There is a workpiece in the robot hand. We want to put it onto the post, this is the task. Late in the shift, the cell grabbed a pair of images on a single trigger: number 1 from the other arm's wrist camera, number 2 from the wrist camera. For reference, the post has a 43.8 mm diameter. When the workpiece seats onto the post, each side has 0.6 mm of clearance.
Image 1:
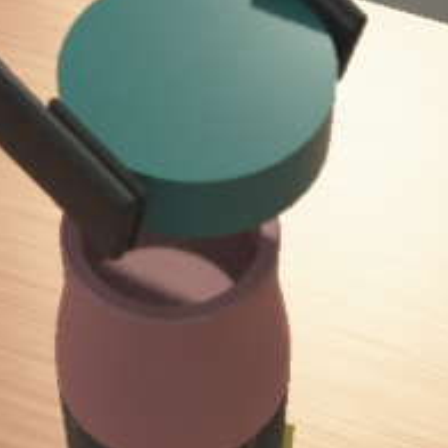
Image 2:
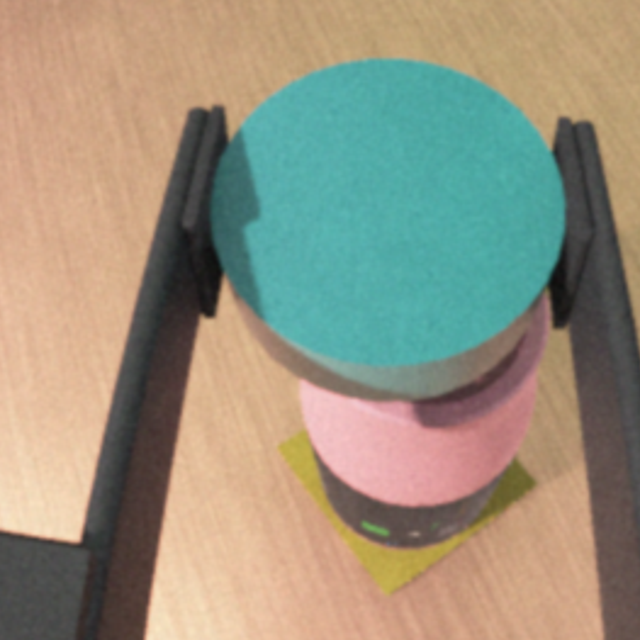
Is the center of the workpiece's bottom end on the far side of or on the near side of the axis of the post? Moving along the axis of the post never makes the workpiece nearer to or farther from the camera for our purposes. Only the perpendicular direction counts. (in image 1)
Far side
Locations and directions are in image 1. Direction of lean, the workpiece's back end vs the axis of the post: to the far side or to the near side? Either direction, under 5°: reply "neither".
neither
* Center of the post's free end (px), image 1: (170, 229)
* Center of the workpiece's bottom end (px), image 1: (197, 129)
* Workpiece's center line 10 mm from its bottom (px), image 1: (196, 93)
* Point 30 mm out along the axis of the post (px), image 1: (167, 130)
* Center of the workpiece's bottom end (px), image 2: (387, 249)
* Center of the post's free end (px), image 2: (428, 309)
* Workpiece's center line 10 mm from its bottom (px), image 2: (387, 218)
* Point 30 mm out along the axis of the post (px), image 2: (439, 229)
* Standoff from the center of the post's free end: 23 mm
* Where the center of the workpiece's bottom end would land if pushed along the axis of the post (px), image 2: (385, 309)
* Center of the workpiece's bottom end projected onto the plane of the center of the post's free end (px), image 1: (197, 206)
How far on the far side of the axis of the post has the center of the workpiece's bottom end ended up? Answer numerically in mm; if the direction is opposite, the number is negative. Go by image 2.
-1
